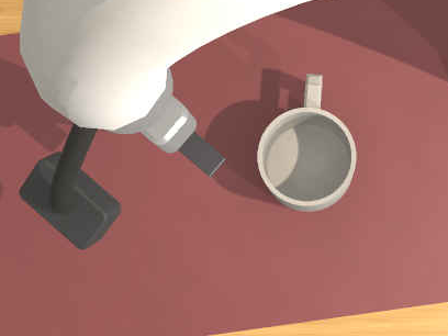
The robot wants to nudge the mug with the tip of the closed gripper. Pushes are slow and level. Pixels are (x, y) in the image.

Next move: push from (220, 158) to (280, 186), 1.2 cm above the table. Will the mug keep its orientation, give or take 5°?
No.
